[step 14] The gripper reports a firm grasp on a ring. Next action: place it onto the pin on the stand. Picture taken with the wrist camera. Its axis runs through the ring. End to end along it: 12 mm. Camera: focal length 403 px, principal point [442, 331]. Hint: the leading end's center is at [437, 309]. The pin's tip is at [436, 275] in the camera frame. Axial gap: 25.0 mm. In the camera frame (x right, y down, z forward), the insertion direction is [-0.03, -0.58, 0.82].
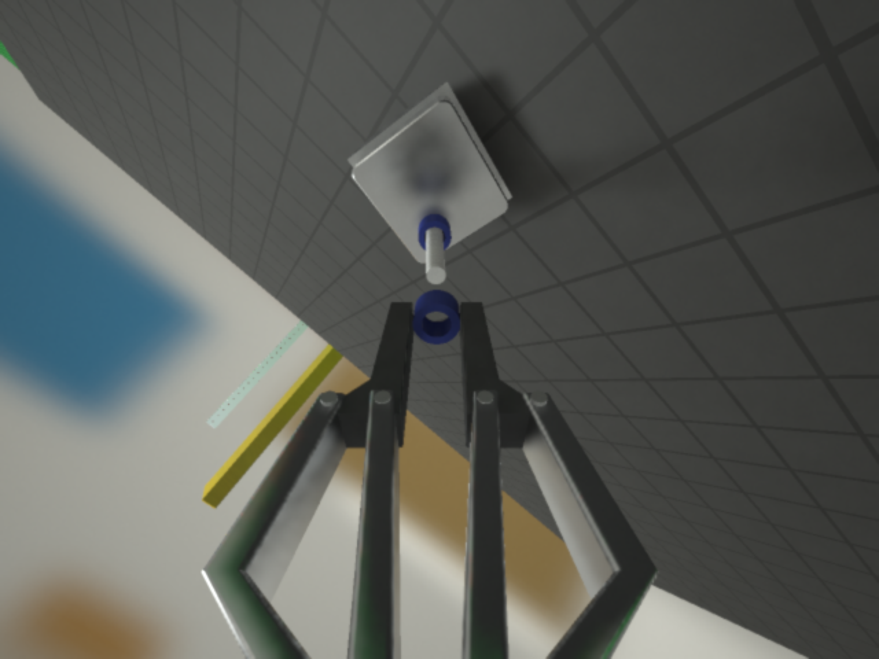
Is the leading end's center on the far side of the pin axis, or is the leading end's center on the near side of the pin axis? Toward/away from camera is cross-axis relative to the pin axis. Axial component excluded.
Far side
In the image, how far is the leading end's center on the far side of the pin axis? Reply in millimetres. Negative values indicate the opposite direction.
2.9
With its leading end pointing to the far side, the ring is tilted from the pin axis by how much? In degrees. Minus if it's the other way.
2.7
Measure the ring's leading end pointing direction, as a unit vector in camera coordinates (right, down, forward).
[0.01, -0.54, 0.84]
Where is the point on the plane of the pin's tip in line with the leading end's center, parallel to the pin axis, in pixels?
[436, 281]
